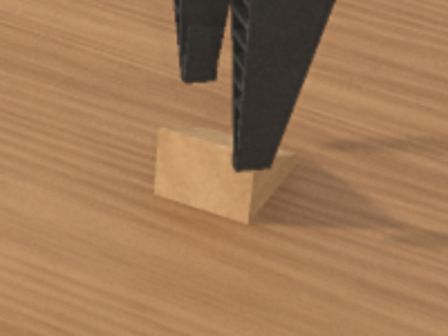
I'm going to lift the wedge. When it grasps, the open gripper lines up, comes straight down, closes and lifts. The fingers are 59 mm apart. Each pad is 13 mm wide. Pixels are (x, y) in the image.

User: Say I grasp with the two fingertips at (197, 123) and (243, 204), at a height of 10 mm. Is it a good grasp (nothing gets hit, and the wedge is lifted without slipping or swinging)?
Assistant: No.
